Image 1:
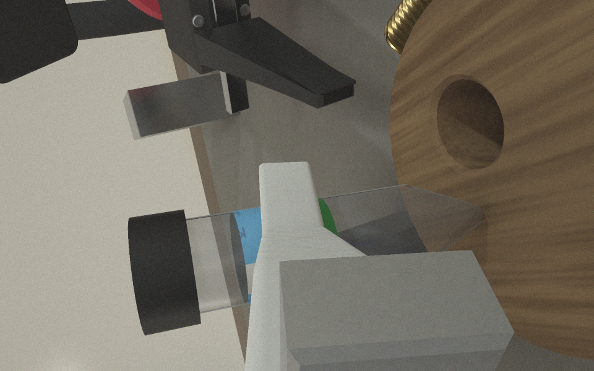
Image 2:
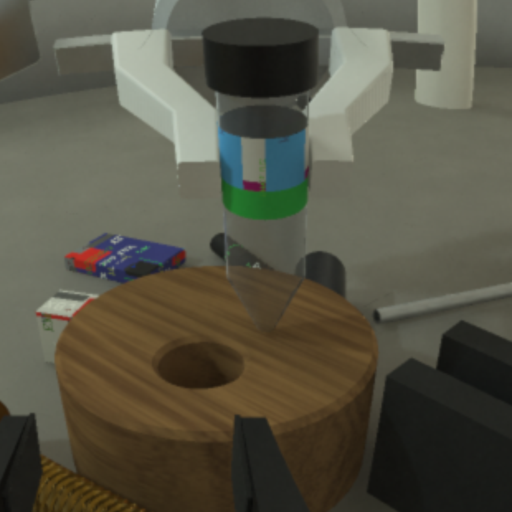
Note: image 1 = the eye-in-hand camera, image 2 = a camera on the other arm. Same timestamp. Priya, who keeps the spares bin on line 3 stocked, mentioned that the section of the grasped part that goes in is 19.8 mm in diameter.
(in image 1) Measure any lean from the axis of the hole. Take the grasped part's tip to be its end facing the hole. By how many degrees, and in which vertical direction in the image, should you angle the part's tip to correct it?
8° up
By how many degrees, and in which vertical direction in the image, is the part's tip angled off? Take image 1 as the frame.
8° down
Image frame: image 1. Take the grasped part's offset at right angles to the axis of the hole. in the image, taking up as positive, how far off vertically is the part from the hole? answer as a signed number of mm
-21.1 mm
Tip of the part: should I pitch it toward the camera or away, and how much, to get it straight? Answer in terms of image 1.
Away, 6°
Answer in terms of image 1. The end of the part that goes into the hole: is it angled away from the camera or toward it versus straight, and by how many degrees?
Toward the camera, 6°
